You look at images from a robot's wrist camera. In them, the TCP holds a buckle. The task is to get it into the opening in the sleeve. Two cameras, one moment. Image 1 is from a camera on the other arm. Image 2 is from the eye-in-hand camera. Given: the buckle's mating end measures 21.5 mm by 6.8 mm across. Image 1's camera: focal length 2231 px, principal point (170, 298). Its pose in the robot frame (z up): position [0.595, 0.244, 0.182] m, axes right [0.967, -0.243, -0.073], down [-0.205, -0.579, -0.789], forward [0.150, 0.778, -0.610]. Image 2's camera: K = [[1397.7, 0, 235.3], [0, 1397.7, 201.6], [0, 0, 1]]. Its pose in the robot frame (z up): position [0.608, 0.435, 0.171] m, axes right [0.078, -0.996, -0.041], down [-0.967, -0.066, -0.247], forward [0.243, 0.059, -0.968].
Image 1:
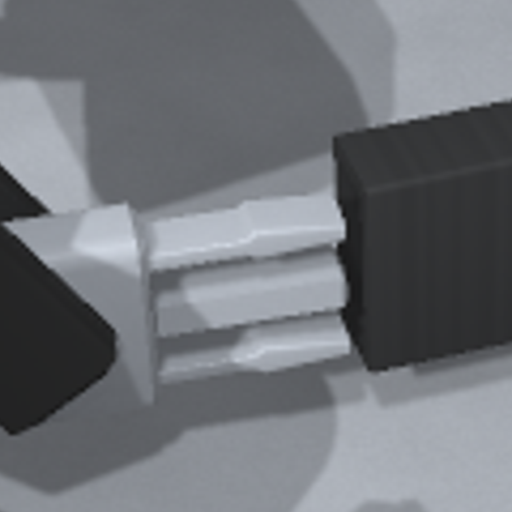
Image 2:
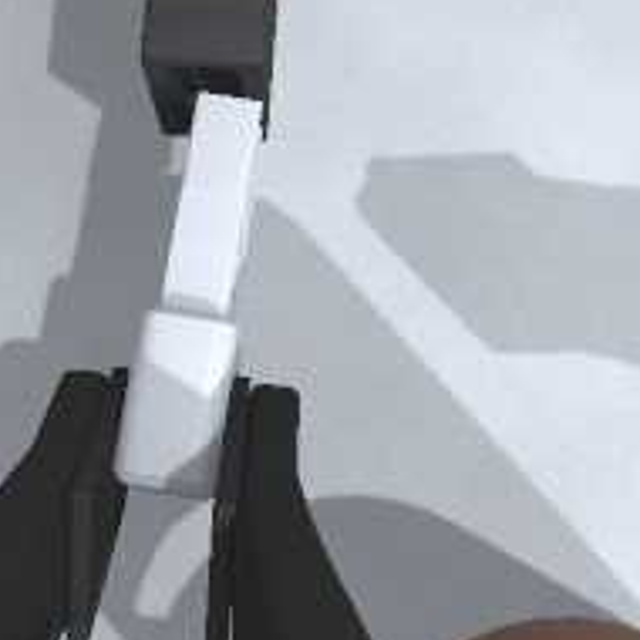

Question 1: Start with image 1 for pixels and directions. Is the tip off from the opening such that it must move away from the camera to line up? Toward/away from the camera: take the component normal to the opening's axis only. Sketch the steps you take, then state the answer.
Image 1: tip at (341, 274), opening at (352, 256)
Image 2: tip at (232, 123), opening at (208, 102)
Let g be the gap along the axis, d the offset away from image 1's camera, and s the offset downward in image 1
s ≈ 1.8 mm
In image 1 it looks 1.7 mm out along the axis: 0.97 g + 0.23 d = 1.7
In image 2 it looks 2.8 mm across the axis (right is positive): -0.73 d + 0.68 s = 2.8
Solving: g = 2.3 mm, d = -2.2 mm
=> yes
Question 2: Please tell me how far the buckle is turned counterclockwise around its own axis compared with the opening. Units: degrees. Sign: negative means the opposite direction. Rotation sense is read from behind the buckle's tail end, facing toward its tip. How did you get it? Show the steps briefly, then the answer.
Across its tip, its midline runs from (338, 208) to (343, 337)
Matched to the opening, that would run from (338, 207) to (344, 338)
So it's rolled about 1° clockwise
=> -1
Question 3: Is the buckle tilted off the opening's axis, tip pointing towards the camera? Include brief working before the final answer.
If it were straight, the buckle would be seen about 77° from end-on
It's seen about 81° from end-on
Its tail end leans 81 - 77 = 4° away from the camera, so its tip points towards the camera
=> yes
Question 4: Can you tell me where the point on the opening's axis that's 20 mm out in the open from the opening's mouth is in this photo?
(189, 290)
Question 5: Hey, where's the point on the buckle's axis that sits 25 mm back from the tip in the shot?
(132, 308)
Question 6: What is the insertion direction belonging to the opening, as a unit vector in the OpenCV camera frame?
[0.97, -0.20, 0.15]
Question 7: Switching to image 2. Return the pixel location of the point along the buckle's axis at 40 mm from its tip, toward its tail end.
(168, 486)
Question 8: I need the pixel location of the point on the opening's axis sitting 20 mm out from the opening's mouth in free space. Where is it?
(193, 278)
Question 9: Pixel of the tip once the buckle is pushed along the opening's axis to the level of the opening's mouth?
(233, 104)
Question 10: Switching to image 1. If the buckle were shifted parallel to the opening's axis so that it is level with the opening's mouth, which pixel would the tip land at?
(359, 270)
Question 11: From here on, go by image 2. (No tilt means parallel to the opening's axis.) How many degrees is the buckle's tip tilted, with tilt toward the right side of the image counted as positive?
5°
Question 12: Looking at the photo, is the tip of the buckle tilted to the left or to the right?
To the right.
